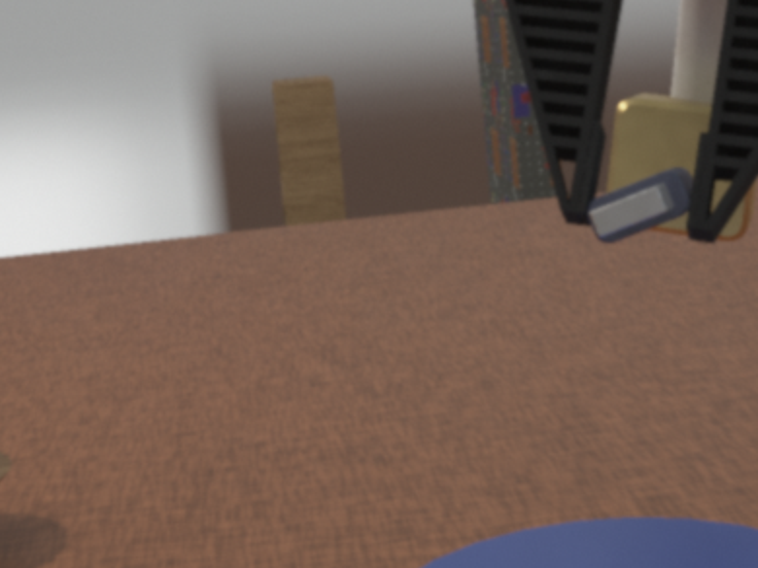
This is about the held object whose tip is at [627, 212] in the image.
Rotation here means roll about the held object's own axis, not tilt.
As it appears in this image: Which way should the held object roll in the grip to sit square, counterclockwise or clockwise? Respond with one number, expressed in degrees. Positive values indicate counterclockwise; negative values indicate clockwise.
-29

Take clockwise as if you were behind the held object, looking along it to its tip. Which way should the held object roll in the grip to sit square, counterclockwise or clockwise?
Counterclockwise

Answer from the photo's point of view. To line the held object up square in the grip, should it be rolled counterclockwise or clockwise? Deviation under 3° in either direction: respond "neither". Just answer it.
Clockwise
